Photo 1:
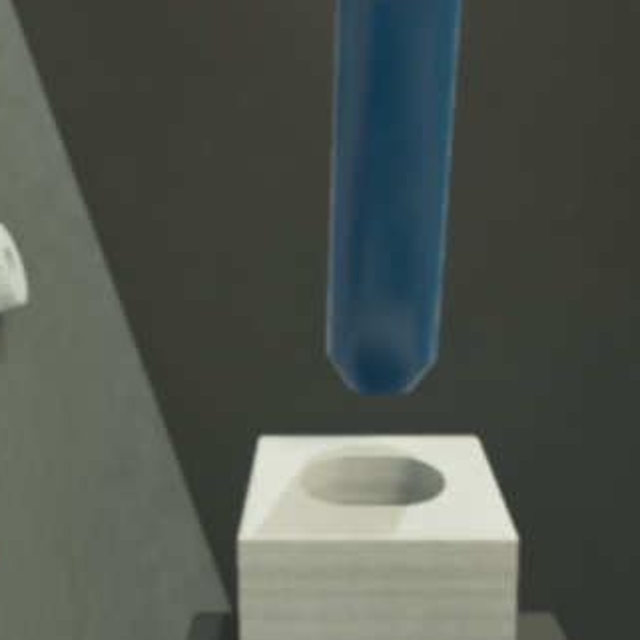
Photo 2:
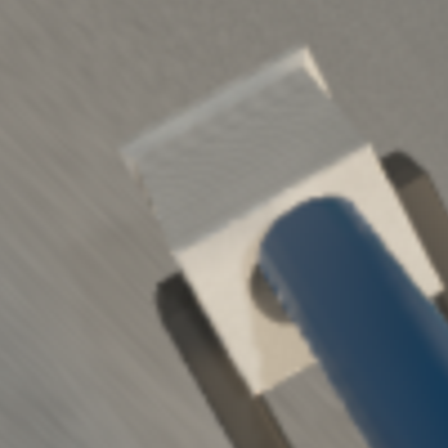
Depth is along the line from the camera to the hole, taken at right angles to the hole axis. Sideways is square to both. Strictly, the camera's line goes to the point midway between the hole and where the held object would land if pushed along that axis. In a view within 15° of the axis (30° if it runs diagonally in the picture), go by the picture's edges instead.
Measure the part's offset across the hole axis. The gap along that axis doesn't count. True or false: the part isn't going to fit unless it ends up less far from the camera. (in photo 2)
False
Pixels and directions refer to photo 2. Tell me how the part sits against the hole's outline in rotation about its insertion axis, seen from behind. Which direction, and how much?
Counterclockwise, 4 degrees
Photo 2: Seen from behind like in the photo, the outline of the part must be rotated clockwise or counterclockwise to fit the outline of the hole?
clockwise
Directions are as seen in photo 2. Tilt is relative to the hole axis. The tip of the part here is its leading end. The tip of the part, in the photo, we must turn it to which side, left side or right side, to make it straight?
right
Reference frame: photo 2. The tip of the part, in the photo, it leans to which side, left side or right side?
left
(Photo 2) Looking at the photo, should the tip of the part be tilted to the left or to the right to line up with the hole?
To the right.
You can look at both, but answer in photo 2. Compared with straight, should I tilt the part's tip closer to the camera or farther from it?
Farther from the camera.
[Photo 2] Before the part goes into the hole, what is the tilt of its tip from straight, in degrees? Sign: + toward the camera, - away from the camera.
+7°
